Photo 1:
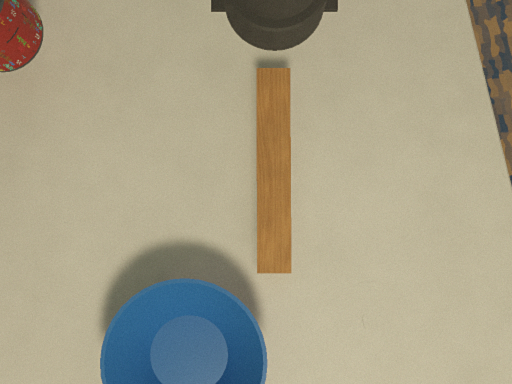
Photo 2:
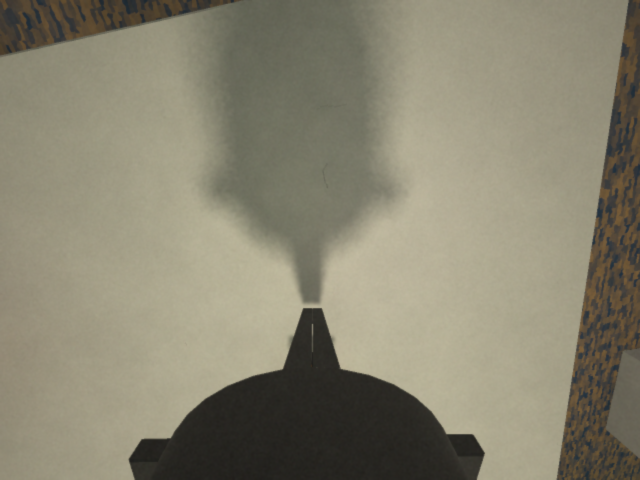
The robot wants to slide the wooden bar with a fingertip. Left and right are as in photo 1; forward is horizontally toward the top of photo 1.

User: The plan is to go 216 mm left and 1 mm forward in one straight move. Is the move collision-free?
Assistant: No.
